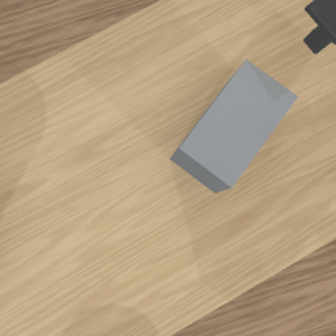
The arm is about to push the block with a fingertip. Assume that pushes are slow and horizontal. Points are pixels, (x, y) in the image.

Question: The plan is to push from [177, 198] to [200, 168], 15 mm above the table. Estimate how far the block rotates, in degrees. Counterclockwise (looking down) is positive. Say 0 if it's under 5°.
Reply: 0
